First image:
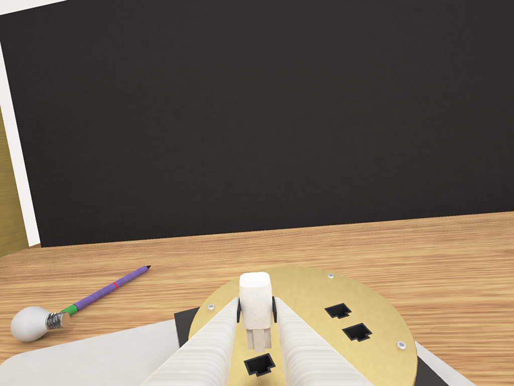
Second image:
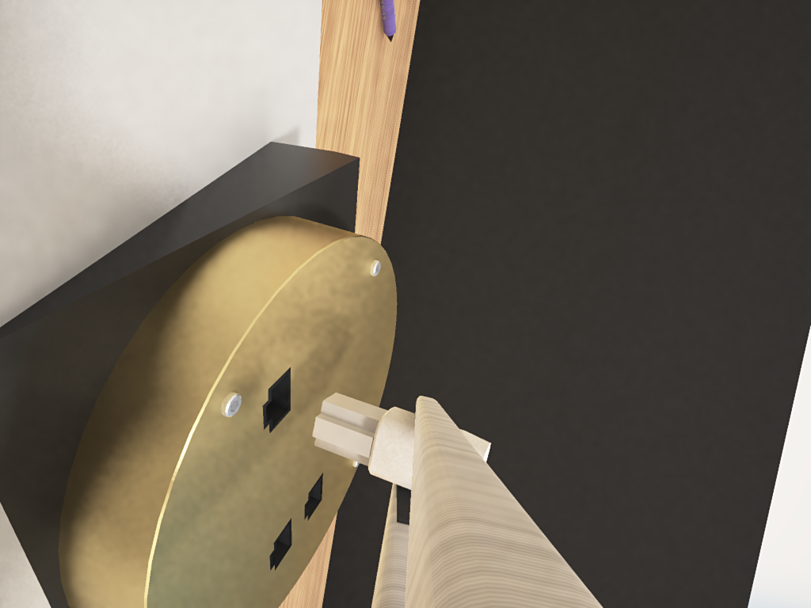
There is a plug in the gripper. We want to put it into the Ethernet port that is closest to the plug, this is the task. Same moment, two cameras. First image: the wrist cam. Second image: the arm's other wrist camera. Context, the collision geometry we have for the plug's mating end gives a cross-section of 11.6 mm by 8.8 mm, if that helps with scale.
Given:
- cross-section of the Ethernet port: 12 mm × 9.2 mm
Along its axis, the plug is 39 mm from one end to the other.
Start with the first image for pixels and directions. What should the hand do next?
Tilt the plug's back end 2° to the right, pivoting on its tip. Turn it 20° anticlockwise, as seen from its back end. Move the plug 1 mm to the left and 1 mm toward the viewer. Then slide it straight in.
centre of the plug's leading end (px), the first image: [259, 344]
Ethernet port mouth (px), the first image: [259, 363]
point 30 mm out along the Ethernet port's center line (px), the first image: [257, 316]
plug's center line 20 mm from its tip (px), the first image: [257, 312]
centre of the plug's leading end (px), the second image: [324, 418]
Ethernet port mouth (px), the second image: [279, 400]
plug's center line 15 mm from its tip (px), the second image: [381, 439]
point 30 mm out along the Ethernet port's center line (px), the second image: [391, 444]
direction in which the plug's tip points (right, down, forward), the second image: [-0.92, -0.26, 0.29]
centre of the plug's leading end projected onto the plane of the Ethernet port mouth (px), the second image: [281, 401]
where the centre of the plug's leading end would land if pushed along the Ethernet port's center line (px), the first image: [260, 362]
